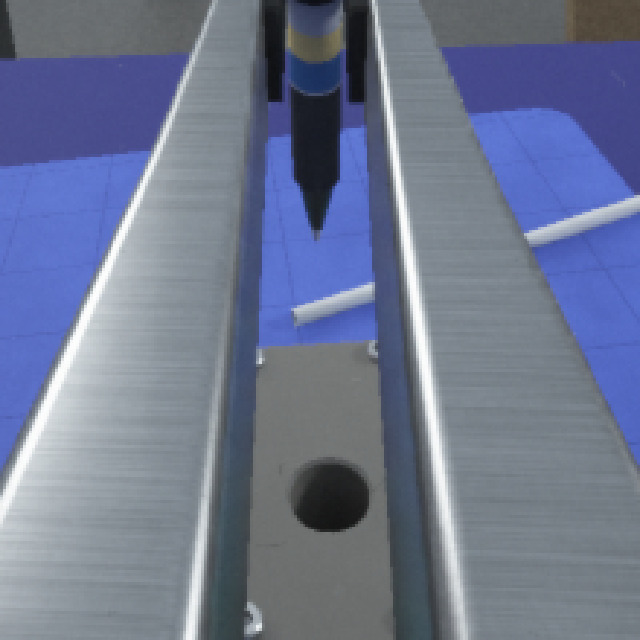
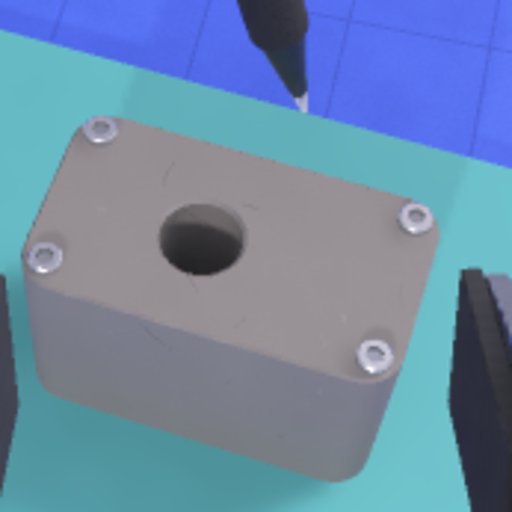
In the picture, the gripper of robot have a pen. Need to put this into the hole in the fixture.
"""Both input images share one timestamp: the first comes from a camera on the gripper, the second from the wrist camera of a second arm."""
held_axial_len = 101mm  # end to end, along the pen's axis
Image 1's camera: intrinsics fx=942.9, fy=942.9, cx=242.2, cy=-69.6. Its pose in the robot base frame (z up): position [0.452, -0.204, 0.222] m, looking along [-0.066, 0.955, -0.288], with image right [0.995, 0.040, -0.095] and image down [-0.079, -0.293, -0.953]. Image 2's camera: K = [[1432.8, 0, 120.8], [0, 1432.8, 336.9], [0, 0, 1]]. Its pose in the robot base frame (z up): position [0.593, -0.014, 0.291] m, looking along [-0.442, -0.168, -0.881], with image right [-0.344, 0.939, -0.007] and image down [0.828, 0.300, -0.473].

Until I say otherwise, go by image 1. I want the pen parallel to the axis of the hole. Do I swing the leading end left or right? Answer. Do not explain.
right
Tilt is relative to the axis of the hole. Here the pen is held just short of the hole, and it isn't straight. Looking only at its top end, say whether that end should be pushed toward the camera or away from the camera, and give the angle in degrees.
Away from the camera, 17°
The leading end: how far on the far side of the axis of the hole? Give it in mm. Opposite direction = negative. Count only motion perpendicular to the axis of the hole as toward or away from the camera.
16.0
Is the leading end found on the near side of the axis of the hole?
no
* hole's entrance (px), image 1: [329, 493]
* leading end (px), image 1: [316, 240]
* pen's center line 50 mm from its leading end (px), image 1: [315, 58]
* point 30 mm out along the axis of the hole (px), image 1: [318, 374]
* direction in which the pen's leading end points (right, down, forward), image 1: [0.05, 0.83, 0.56]
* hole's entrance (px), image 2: [201, 236]
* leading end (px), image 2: [304, 110]
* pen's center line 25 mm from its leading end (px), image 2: [271, 5]
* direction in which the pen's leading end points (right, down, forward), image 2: [0.30, 0.49, 0.82]
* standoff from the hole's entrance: 49.1 mm
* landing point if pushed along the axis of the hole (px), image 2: [277, 267]
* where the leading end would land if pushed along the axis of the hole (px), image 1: [332, 430]
